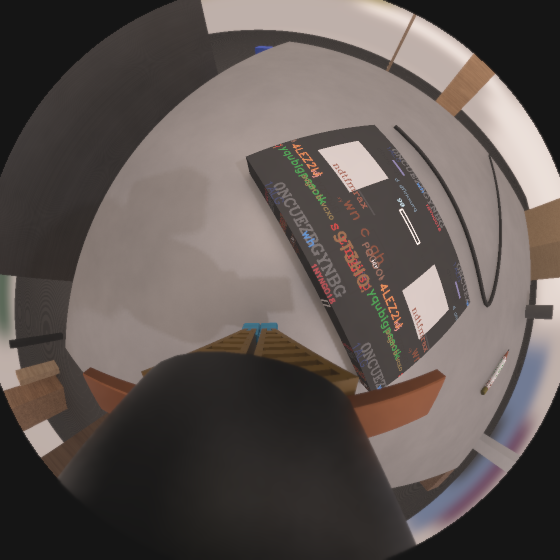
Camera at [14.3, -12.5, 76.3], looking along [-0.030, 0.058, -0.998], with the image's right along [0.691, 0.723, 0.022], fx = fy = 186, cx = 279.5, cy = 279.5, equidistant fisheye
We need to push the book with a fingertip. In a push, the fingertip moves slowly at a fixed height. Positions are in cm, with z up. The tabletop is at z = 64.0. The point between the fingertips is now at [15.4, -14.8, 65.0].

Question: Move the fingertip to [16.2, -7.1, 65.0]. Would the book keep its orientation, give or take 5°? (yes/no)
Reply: yes
